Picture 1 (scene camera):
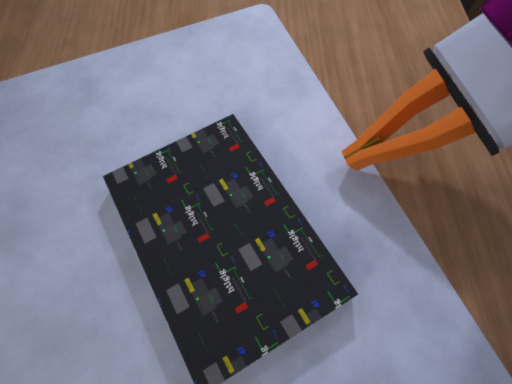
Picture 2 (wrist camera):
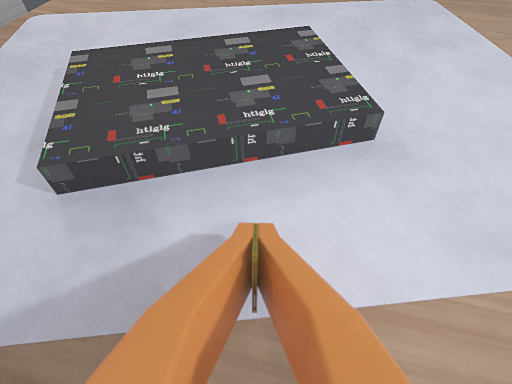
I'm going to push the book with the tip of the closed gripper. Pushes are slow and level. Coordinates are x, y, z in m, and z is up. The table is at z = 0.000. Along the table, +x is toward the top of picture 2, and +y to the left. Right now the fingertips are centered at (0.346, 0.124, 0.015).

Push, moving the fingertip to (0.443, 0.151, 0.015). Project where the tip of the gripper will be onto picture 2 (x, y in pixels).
(216, 121)

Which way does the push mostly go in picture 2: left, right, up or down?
up

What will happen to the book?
It slides along with almost no turn.

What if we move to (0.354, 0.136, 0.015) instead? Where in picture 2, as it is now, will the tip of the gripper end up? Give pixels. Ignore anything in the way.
(231, 231)

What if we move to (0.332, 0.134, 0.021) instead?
(231, 267)
